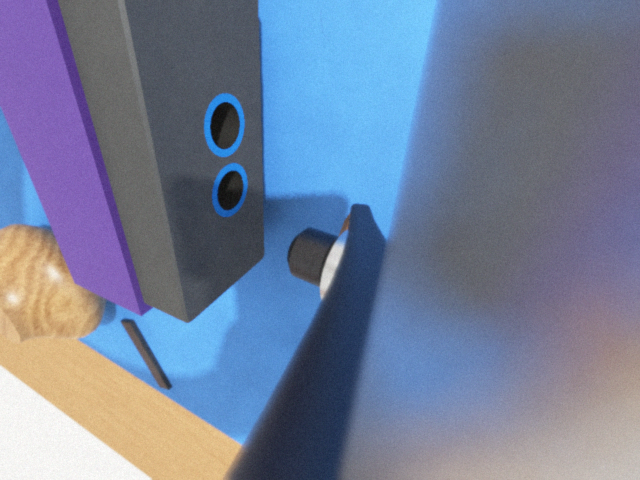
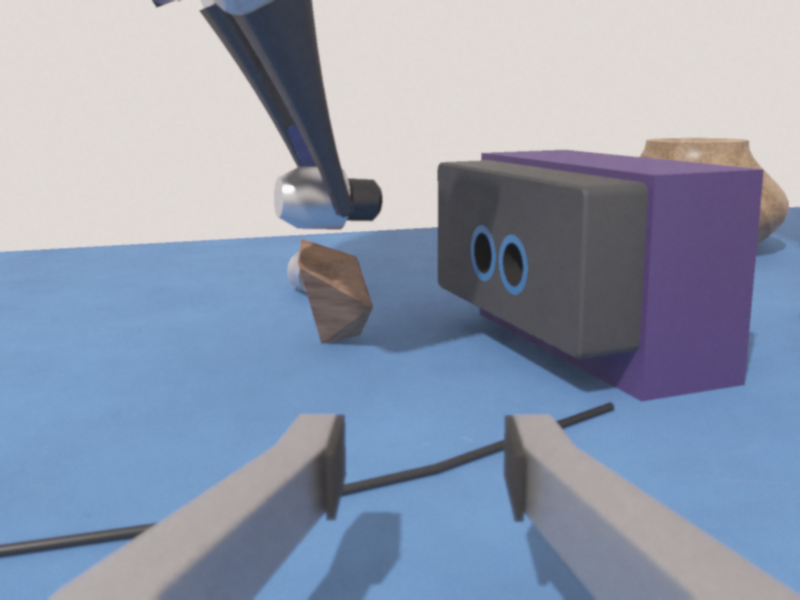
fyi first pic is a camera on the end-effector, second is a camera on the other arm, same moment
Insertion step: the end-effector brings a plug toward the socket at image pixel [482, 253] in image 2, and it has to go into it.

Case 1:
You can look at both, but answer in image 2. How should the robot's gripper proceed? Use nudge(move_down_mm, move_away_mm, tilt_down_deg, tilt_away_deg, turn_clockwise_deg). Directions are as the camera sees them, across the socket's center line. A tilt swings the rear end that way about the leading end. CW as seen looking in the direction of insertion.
nudge(22.0, 3.6, 5, 2, 0)
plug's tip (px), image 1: [297, 249]
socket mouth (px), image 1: [230, 190]
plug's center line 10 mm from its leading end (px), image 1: [327, 261]
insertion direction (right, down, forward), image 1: [-0.90, -0.28, 0.33]
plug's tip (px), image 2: [377, 200]
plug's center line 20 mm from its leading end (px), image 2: [323, 198]
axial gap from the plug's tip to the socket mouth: 41.7 mm
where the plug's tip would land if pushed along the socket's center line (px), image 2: [483, 194]
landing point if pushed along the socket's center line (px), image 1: [188, 213]
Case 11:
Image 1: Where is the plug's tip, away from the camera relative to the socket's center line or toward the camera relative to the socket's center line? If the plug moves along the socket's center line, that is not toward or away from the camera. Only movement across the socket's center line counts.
toward
